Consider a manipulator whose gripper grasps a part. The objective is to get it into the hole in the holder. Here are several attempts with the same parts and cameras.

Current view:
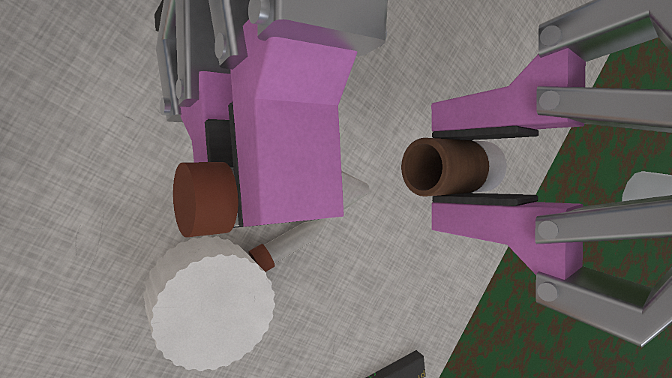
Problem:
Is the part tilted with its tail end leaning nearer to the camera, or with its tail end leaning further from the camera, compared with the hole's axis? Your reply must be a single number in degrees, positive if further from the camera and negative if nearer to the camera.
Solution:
+5
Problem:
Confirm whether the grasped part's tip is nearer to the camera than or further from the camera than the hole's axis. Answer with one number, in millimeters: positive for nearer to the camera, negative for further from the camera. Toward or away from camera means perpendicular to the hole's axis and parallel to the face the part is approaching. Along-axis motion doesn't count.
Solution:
-1.7
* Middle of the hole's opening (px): (422, 167)
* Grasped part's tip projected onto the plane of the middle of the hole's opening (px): (418, 186)

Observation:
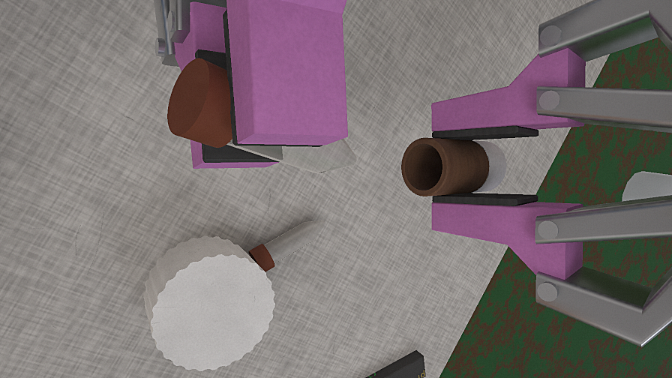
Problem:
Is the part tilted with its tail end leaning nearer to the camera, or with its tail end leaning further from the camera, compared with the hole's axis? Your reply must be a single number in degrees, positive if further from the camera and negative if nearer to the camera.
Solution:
-5
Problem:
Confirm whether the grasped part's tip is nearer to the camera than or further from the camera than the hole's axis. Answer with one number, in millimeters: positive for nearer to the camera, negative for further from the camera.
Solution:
-4.0
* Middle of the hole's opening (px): (422, 167)
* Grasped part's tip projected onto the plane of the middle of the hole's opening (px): (412, 160)

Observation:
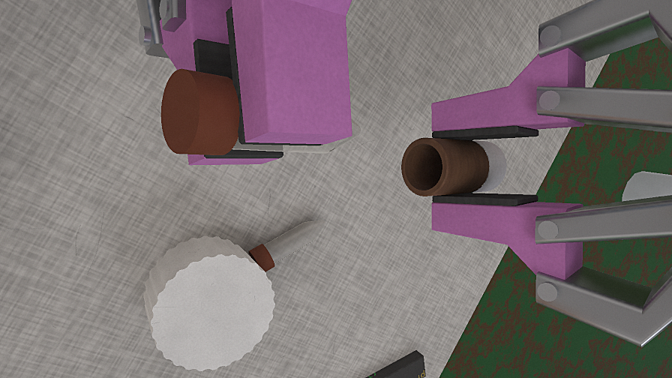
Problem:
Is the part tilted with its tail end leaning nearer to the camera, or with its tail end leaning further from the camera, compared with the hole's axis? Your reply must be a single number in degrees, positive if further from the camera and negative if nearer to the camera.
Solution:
-5
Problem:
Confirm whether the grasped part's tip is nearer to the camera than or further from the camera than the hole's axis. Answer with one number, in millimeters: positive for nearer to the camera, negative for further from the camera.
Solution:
-1.8
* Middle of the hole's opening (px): (422, 167)
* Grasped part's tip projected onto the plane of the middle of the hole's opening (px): (419, 134)

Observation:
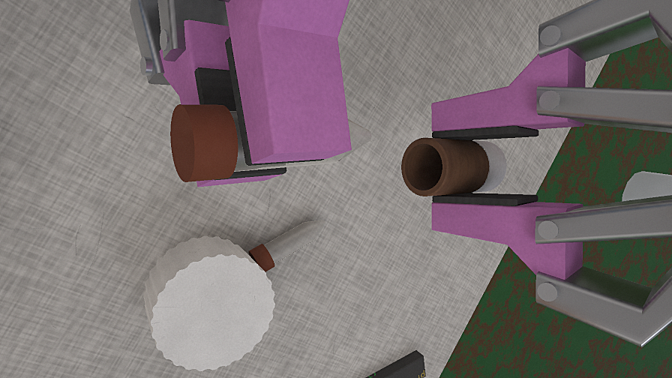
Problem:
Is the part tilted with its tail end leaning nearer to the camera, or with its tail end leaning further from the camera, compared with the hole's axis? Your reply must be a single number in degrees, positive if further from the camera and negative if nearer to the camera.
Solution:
+4
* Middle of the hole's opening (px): (422, 167)
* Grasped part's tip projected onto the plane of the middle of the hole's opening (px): (423, 139)

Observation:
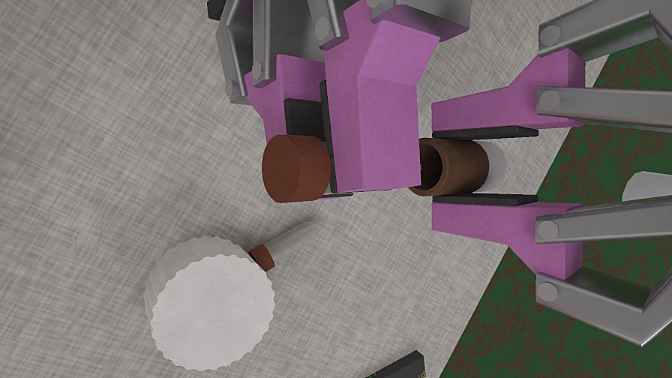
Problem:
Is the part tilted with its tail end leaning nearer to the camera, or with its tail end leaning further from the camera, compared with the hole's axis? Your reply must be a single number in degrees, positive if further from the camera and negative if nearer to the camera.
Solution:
0
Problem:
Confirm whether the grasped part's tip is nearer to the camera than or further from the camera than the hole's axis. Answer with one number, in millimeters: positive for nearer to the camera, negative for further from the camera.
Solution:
0.0
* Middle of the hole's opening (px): (422, 167)
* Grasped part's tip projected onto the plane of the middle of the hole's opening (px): (422, 167)

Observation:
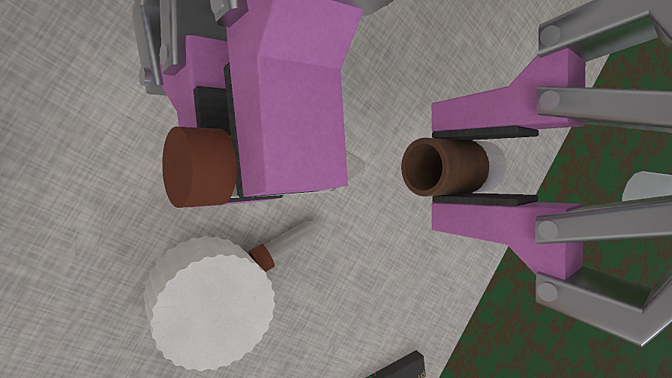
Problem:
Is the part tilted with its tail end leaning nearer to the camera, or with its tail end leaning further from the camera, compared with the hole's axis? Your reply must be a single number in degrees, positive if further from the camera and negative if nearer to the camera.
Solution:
0
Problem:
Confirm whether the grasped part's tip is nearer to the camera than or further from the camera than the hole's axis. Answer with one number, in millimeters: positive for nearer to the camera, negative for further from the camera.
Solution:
-0.1
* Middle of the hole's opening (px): (422, 167)
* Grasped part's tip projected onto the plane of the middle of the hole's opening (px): (422, 165)

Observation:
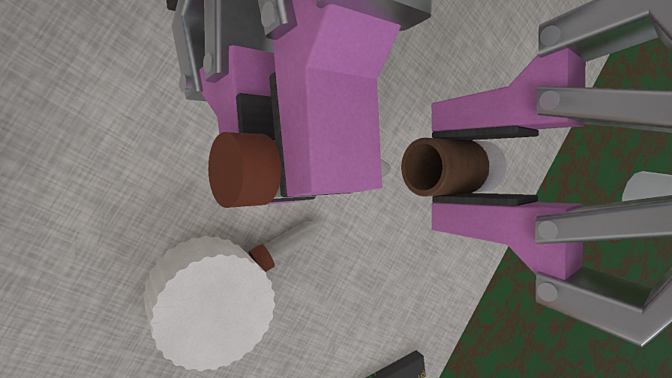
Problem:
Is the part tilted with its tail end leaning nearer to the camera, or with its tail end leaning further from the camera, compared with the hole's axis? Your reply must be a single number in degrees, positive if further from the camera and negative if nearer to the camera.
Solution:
0
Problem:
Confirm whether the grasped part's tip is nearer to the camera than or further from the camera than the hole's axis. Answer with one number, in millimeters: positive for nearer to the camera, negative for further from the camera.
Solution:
0.0
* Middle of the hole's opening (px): (422, 167)
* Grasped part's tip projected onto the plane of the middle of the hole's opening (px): (422, 168)

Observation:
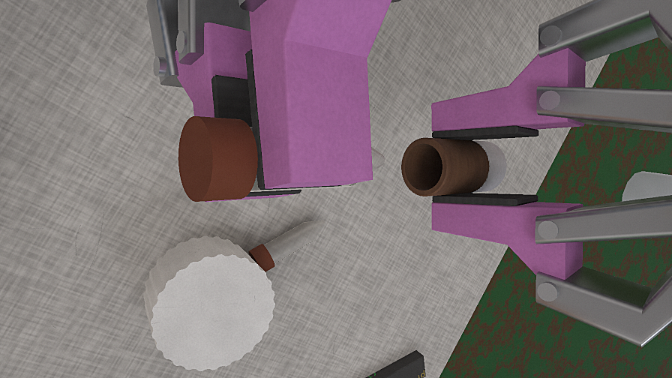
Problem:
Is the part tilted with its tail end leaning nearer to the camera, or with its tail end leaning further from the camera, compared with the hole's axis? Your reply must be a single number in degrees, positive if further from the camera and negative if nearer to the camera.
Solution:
0
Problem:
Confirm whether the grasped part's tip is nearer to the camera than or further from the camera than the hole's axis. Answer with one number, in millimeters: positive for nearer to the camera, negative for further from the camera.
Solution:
+5.6
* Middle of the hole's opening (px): (422, 167)
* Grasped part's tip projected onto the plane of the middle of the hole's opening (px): (439, 160)
